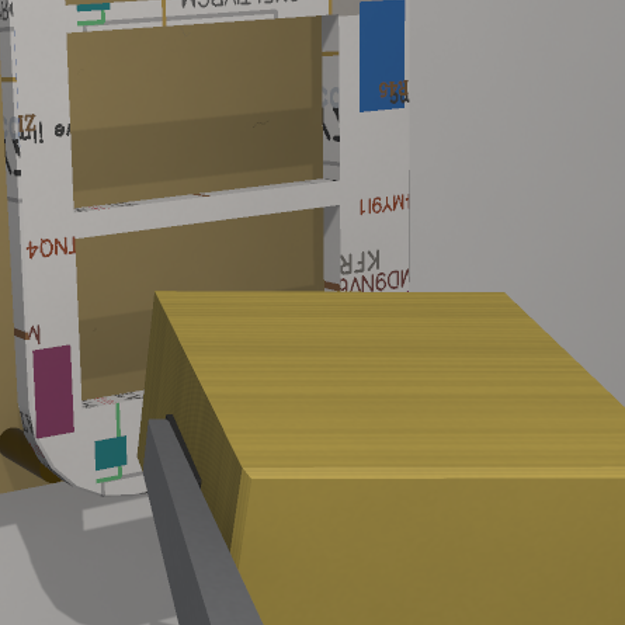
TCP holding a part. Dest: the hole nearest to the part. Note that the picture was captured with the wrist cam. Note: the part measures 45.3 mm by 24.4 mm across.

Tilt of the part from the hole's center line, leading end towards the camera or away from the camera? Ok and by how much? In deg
Away, 14°
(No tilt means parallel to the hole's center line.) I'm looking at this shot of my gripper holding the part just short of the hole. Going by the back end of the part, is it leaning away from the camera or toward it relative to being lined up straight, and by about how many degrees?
Toward the camera, 14°
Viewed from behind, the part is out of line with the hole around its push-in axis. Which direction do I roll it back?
Counterclockwise
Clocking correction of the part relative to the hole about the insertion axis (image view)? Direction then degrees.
CCW 2 deg
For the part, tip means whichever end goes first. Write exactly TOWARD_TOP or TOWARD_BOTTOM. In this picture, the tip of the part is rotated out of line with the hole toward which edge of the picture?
TOWARD_TOP
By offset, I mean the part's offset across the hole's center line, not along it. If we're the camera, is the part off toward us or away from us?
toward us
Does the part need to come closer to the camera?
No.
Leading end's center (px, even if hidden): [314, 373]
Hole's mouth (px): [214, 304]
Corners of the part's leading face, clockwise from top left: [159, 294], [494, 295], [461, 447], [142, 448]
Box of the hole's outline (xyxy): [75, 204, 341, 409]
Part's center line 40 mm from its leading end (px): [432, 551]
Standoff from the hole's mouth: 0.0266 m
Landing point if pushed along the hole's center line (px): [201, 337]
